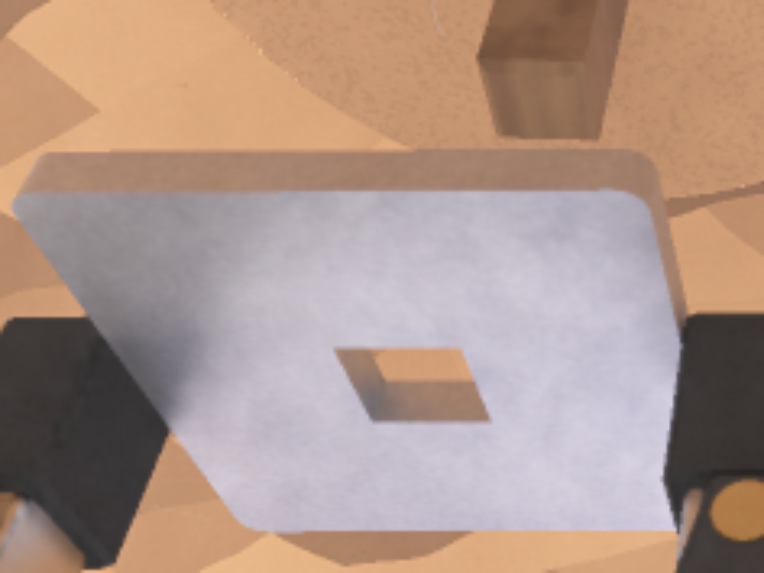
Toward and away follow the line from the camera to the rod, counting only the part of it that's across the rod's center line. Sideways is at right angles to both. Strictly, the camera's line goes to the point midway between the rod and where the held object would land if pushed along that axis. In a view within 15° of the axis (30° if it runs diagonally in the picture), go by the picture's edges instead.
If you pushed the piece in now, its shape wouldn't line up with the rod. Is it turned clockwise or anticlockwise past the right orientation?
It's turned anticlockwise past it.
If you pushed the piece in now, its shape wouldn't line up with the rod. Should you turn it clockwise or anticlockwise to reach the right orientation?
Turn it clockwise.
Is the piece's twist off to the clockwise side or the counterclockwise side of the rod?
counterclockwise
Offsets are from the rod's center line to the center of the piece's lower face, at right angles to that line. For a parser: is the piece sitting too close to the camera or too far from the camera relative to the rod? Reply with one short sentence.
It is too far from the camera.
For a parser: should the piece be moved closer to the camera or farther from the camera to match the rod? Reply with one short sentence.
It should be moved closer to the camera.
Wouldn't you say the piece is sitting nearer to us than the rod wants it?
No
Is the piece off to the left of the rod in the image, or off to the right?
It's off to the left.
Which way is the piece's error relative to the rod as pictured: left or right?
Left
